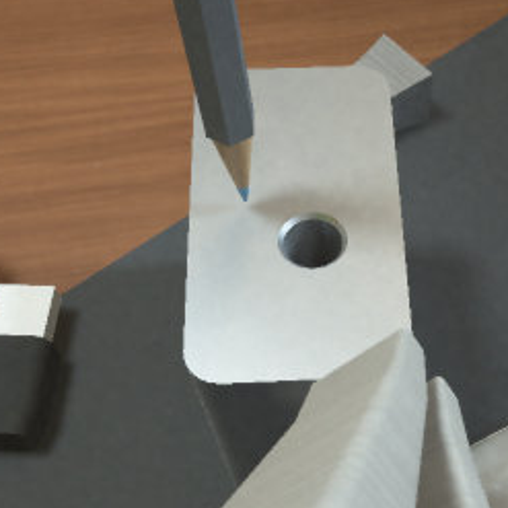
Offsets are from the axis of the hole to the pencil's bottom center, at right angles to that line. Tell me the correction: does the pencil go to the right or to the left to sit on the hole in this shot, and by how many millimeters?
To the right, 10.8 millimeters
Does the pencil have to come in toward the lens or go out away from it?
in
